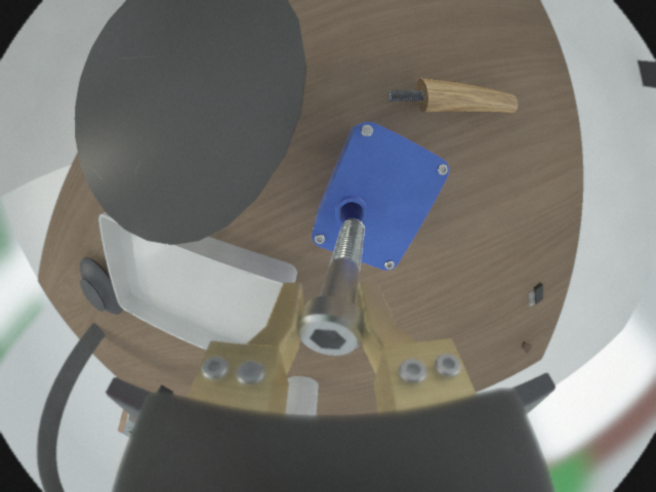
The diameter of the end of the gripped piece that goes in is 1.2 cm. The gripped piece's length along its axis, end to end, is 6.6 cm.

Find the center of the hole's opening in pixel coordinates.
[351, 214]
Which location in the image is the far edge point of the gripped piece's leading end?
[354, 238]
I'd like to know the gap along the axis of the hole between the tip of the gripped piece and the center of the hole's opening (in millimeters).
11.2
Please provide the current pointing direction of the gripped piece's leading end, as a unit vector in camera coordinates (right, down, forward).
[0.19, -0.52, 0.83]
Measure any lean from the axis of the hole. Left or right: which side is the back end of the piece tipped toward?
Left
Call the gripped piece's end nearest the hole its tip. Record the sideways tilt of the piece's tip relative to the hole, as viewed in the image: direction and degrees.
Right, 9°
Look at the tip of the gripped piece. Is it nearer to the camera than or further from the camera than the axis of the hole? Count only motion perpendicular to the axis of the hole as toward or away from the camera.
further
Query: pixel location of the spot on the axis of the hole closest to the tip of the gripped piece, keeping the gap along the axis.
[352, 222]
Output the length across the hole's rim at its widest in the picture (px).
25
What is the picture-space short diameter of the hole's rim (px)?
23
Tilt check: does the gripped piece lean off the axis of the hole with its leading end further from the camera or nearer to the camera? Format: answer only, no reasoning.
nearer
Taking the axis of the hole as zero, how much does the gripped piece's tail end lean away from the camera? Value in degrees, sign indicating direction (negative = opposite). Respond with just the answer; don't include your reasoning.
+2
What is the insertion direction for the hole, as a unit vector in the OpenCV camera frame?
[0.04, -0.47, 0.88]
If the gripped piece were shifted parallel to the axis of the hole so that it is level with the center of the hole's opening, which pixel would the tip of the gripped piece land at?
[351, 220]
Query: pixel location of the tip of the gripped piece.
[353, 228]
